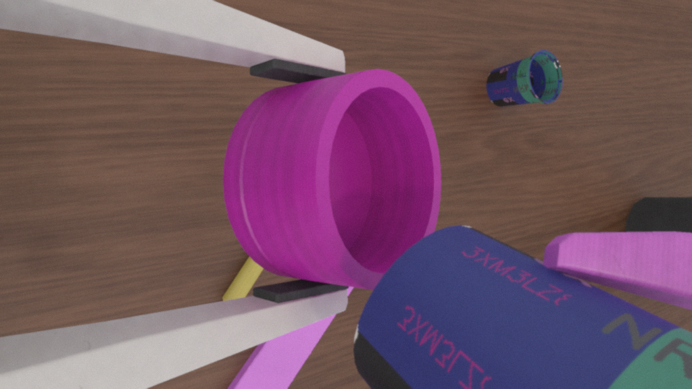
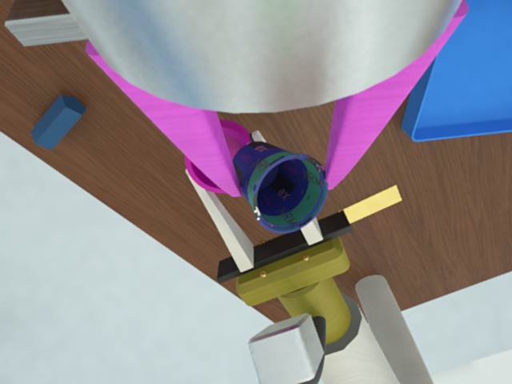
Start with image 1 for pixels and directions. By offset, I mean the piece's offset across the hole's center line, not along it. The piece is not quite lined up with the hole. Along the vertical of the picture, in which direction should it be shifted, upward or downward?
Upward

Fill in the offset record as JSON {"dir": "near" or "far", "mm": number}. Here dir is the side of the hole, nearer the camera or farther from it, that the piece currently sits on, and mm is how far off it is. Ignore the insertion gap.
{"dir": "near", "mm": 6.4}

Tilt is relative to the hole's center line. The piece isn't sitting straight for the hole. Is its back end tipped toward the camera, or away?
Toward

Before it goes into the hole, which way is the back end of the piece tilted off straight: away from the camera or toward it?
The back end is tilted 10° toward the camera.

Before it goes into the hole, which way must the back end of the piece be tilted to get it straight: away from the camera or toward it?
The back end must be tilted 10° away from the camera.

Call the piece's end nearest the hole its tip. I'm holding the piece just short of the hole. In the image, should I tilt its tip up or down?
Down

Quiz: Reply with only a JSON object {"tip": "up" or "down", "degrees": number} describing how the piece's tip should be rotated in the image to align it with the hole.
{"tip": "down", "degrees": 24}
